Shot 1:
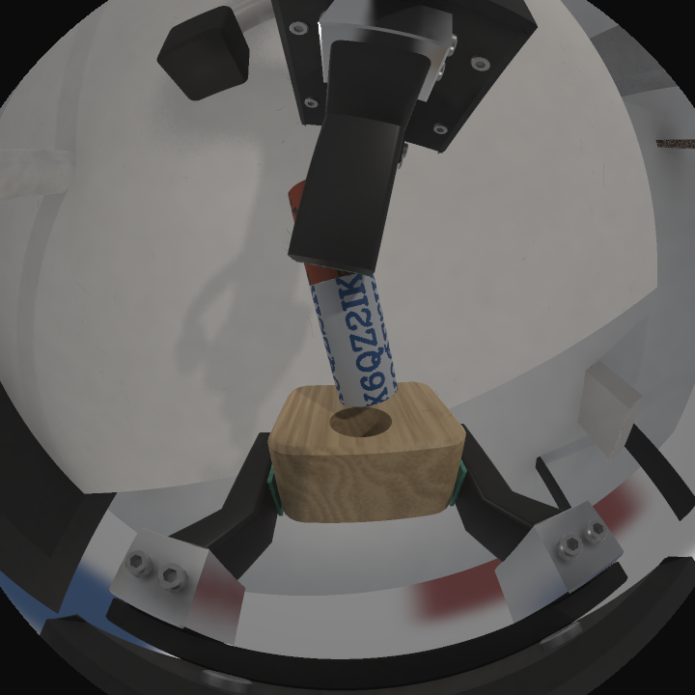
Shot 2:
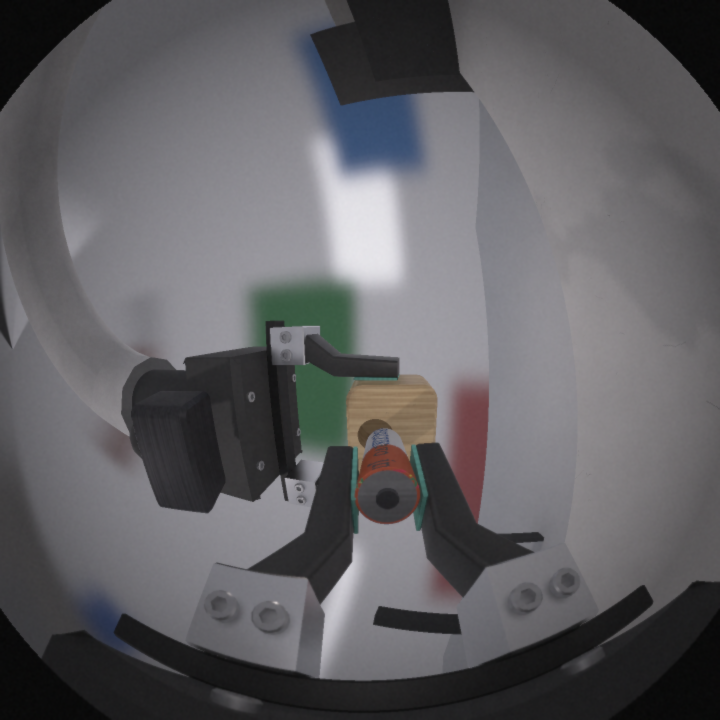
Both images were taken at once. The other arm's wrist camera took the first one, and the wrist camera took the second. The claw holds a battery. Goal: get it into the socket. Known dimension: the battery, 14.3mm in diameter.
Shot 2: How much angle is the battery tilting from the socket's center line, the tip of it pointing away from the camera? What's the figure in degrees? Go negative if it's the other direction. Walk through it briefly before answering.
Tip at [384, 445]
50 mm back along its center line: [387, 497]
If it were straight, that would be at [384, 534]
The difference has a component of 33.7 px nearer to the camera
At about 3.26 px/mm, that's 33.7 / 3.26 = 10.3 mm
Its back end leans asin(10.3 / 50) = 12° that way, so its tip points further from the camera
So: +12

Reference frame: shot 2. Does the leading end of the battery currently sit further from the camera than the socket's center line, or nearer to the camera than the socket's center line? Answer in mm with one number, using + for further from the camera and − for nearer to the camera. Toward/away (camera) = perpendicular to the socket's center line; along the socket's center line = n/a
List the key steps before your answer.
Shot 2: tip at [384, 445], socket at [375, 435]
Shot 1: tip at [368, 394], socket at [360, 420]
Let g be the gap along the axis, d the offset away from shot 2's camera, and s the offset to the right in shot 2
s ≈ 3.6 mm
In shot 2 it looks 3.8 mm out along the axis: 0.39 g + 0.92 d - 0.04 s = 3.8
In shot 1 it looks 6.3 mm out along the axis: 0.87 g + 0.02 d + 0.49 s = 6.3
Solving: g = 5.2 mm, d = 2.1 mm
So: +2.1
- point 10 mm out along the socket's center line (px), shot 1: [360, 381]
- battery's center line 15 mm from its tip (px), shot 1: [354, 334]
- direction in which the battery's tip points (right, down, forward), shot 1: [0.23, 0.95, 0.21]
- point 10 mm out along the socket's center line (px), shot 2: [374, 446]
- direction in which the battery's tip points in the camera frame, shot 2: [0.07, 0.08, 0.99]
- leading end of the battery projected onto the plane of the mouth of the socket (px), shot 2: [384, 440]
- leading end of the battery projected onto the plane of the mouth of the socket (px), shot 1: [368, 413]
